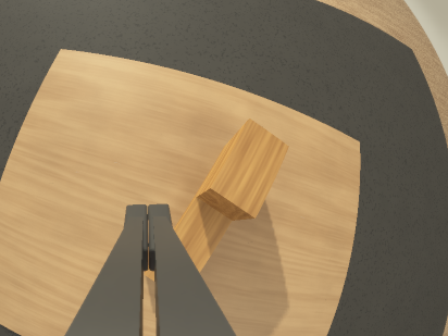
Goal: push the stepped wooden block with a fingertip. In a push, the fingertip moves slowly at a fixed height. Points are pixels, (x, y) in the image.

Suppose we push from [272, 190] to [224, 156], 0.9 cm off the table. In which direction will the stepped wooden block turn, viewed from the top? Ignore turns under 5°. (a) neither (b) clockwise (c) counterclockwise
c
